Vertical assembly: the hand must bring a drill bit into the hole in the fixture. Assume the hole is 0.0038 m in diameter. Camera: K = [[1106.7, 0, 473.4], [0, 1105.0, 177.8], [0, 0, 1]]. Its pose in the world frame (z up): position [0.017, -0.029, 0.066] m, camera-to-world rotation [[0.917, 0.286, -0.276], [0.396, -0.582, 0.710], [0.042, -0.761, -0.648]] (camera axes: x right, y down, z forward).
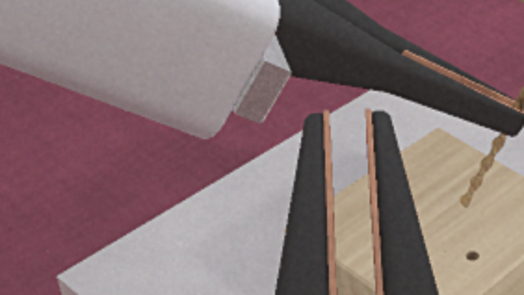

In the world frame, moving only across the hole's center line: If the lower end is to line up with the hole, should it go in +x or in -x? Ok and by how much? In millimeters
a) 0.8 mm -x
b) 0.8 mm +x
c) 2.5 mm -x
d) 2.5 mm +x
d
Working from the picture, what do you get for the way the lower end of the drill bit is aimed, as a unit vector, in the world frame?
[-0.34, 0.00, -0.94]
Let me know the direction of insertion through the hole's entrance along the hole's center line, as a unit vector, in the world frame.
[0.00, 0.00, -1.00]
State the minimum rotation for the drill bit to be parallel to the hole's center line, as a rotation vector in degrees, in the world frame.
[0, -20, 0]
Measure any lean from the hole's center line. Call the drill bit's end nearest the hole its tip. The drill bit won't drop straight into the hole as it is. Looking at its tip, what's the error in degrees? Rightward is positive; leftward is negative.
-18°
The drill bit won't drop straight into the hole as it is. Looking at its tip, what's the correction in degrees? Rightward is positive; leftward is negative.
+18°
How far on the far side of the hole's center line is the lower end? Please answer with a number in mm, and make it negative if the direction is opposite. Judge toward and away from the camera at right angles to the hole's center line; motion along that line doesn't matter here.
-1.4
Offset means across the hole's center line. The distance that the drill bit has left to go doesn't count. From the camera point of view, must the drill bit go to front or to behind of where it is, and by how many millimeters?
To behind, 1.4 mm
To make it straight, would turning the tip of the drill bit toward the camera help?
Yes
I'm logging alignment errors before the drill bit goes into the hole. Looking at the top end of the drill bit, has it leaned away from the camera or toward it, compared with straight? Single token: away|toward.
toward
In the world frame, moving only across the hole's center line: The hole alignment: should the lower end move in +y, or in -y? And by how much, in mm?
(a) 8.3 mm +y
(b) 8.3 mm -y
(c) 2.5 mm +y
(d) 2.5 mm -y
c
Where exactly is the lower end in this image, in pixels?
(463, 203)
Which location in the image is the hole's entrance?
(472, 255)
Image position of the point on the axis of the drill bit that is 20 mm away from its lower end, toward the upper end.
(490, 156)
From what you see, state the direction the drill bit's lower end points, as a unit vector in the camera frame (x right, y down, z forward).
[-0.35, 0.62, 0.70]
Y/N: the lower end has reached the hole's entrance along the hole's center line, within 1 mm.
No
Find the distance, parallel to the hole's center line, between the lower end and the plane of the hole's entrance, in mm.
20.7 mm
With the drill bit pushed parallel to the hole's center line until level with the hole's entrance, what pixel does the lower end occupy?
(460, 258)
